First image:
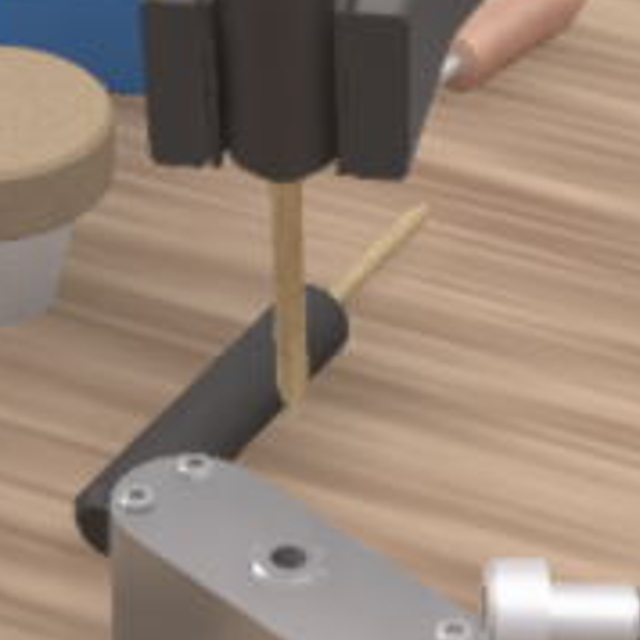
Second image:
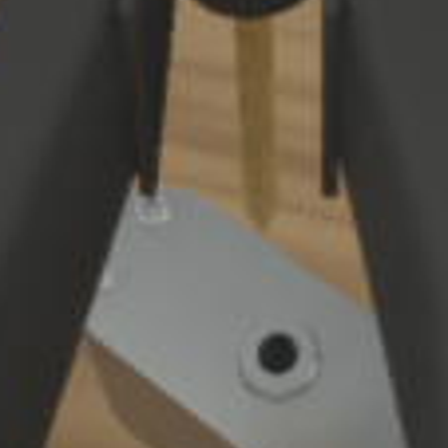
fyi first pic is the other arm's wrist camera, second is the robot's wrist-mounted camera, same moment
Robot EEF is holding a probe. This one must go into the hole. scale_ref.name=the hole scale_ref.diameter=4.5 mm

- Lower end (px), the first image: (293, 417)
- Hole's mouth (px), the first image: (288, 557)
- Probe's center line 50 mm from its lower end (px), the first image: (281, 50)
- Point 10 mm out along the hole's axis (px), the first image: (291, 490)
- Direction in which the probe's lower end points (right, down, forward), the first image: [0.05, 0.71, 0.70]
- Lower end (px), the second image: (262, 233)
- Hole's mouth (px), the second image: (277, 353)
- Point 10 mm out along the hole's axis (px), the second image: (271, 313)
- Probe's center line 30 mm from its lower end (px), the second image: (253, 30)
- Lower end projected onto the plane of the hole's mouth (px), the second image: (276, 328)
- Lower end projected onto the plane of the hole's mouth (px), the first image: (286, 571)

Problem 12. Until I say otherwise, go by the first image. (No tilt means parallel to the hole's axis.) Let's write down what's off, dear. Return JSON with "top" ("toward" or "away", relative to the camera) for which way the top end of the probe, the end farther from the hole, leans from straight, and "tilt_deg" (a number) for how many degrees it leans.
{"top": "toward", "tilt_deg": 7}

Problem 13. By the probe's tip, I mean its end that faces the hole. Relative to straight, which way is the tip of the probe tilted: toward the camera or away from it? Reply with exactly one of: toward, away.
away

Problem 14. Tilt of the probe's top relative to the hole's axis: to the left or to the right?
Left

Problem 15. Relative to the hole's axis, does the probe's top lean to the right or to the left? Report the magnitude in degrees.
Left, 3°

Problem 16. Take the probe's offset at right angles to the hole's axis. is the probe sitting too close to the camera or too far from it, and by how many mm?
too close to the camera, 2.7 mm

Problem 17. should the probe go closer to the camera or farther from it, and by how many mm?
farther from the camera, 2.7 mm
